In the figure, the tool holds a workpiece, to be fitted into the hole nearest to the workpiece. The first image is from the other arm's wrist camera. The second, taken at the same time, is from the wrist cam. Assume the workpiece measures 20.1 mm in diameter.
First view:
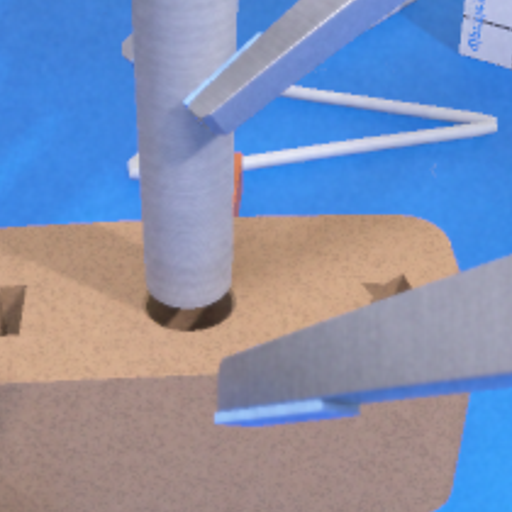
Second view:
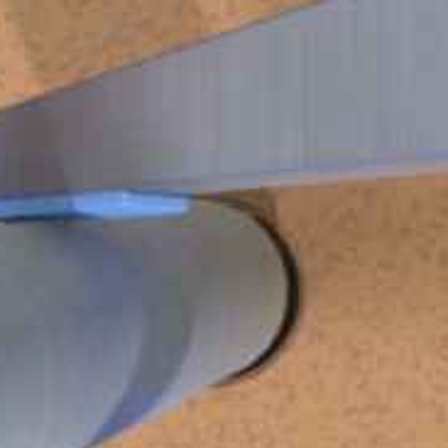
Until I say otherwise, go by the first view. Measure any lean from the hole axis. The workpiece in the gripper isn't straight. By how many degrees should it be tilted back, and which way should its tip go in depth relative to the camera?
7°, tip toward the camera
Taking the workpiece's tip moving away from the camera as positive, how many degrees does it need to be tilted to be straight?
-7°
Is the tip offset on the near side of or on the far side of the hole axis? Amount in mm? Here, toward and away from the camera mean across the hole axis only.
0.0 mm
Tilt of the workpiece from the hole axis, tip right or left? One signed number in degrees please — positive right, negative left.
-1
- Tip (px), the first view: (188, 278)
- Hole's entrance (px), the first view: (189, 301)
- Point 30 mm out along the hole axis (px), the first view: (185, 194)
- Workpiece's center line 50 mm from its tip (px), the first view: (185, 100)
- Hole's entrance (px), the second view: (210, 291)
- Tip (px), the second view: (198, 290)
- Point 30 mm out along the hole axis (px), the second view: (151, 283)
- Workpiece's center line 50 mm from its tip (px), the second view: (54, 336)
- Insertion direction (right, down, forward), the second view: [0.29, 0.00, 0.96]
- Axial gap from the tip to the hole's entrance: 7.0 mm
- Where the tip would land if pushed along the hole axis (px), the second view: (210, 291)
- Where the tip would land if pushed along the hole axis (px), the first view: (189, 301)
